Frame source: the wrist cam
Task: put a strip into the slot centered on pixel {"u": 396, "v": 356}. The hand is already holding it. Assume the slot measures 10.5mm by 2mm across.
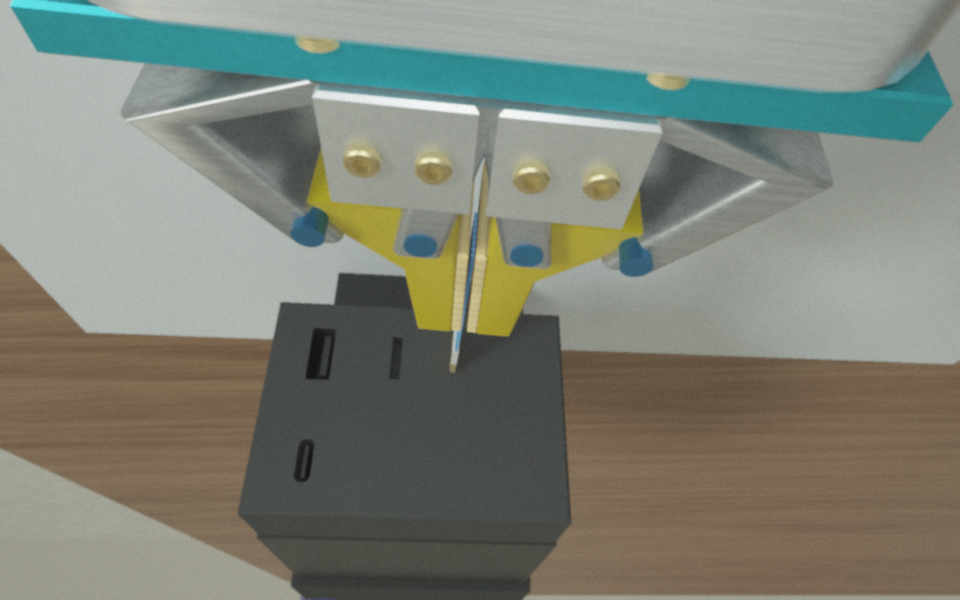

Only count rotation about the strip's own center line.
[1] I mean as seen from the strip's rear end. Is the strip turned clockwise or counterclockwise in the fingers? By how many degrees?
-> 0°
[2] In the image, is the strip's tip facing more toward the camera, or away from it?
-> away
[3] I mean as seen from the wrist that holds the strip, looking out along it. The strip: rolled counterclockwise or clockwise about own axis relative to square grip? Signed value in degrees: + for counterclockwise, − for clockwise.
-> 0
